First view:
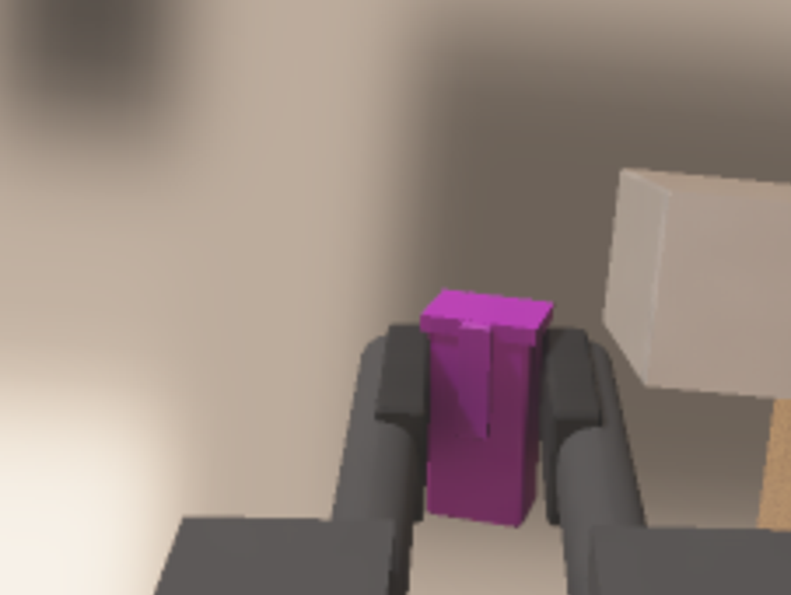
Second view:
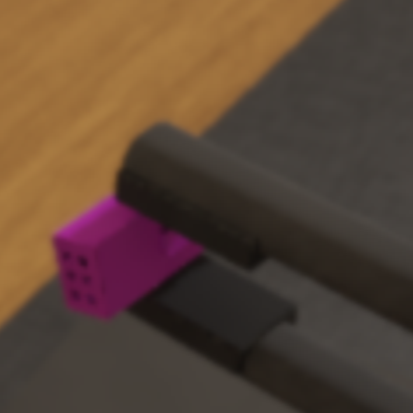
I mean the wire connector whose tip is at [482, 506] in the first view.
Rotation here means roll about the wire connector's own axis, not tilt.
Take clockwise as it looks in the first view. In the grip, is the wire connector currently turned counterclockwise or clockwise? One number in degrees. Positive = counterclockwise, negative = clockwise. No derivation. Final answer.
-16

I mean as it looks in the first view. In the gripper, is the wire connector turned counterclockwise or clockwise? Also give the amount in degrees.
clockwise, 16°

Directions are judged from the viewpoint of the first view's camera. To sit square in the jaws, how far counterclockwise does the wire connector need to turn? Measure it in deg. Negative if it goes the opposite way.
+16
